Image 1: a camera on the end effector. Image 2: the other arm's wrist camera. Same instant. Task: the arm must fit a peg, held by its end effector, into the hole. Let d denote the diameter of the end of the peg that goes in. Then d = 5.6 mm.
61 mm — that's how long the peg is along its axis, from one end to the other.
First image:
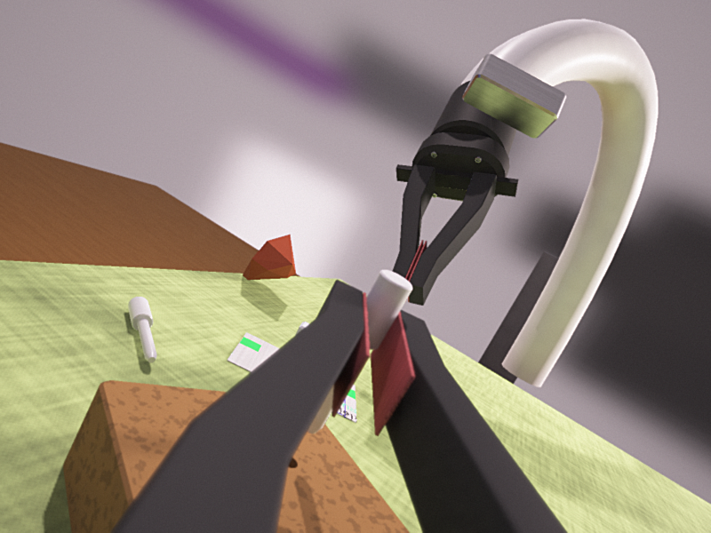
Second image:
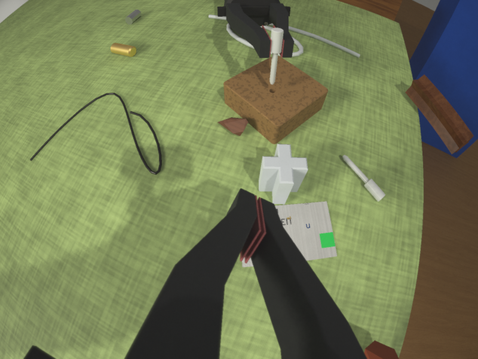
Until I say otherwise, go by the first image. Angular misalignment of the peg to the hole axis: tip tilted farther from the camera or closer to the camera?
farther
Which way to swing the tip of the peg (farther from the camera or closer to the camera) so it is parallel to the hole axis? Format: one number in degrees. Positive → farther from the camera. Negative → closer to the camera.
-8.1
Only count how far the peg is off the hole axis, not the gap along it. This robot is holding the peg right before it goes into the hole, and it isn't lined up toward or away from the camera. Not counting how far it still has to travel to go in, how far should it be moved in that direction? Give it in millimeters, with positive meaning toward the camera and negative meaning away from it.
+2.3 mm
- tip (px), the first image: [311, 430]
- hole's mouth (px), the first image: [289, 461]
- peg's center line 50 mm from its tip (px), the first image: [380, 307]
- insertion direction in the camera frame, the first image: [-0.46, 0.88, 0.14]
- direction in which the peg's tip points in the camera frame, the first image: [-0.45, 0.85, 0.28]
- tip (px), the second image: [272, 83]
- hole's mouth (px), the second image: [272, 90]
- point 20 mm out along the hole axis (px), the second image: [274, 76]
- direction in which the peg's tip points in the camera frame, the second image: [-0.01, 0.57, 0.82]
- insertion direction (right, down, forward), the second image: [0.00, 0.45, 0.89]
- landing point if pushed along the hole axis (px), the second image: [270, 92]
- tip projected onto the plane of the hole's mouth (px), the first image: [294, 460]
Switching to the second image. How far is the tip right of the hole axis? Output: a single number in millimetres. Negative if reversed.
-1.4
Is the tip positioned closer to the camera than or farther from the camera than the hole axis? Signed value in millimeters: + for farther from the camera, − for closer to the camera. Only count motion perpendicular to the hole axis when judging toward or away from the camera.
-2.4
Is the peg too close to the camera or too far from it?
Too close
